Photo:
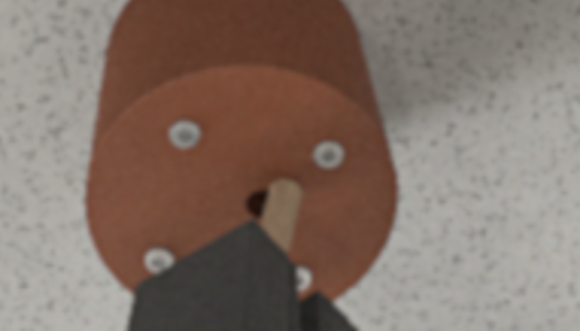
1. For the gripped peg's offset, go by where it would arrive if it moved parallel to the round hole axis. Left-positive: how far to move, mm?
4 mm
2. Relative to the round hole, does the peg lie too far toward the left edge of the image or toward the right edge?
It lies too far toward the right edge.
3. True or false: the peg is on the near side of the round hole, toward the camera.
True
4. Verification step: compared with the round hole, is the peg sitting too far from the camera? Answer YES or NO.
NO
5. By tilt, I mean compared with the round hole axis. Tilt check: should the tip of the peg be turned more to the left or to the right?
left
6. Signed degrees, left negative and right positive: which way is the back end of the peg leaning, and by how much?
-16°
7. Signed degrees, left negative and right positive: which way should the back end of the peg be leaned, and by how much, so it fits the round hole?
+16°
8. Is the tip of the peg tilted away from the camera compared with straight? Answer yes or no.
no
